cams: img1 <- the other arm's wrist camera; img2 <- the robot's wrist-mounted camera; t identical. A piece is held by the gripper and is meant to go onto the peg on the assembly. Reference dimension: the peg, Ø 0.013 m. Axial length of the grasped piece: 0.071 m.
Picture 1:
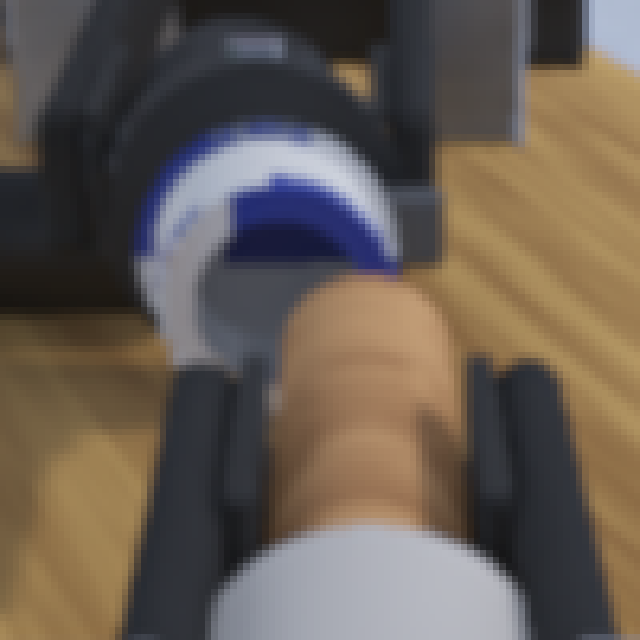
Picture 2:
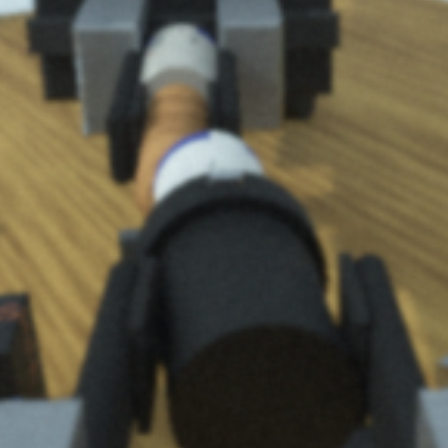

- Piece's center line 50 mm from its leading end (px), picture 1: (248,171)
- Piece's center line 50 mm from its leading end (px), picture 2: (244,325)
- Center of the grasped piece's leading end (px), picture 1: (279,304)
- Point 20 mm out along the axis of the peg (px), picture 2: (167,243)
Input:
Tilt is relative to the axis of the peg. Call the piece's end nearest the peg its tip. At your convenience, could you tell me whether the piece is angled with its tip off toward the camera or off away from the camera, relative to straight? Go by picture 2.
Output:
Toward
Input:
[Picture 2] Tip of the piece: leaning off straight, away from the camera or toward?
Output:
Toward
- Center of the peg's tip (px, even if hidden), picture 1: (366,347)
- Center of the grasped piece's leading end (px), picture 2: (209,184)
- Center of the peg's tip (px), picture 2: (171,200)
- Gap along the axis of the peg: 1.4 mm
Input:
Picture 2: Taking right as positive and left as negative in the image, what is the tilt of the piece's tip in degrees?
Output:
-5.5°
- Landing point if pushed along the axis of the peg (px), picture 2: (209,182)
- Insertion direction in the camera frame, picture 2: [-0.06, -0.49, 0.87]
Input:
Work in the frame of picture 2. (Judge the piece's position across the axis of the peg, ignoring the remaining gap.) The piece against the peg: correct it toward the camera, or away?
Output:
away
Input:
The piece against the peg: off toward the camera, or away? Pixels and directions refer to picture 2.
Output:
toward the camera
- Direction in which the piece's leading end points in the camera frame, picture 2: [-0.16, -0.53, 0.84]
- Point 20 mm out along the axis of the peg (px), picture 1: (365,270)
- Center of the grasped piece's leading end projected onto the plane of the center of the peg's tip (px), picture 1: (279,310)
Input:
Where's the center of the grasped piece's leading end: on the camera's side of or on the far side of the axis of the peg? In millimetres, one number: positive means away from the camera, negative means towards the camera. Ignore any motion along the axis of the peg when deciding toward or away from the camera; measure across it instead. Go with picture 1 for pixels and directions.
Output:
-2.7
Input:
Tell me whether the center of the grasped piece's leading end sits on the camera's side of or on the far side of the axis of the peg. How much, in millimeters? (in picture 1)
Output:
Camera's side, 2.7 mm
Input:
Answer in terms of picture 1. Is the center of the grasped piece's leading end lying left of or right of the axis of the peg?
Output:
Left
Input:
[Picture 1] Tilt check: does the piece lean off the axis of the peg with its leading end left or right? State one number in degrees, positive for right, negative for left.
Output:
+5.1
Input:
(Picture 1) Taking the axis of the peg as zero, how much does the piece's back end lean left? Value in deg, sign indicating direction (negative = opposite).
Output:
+5.1
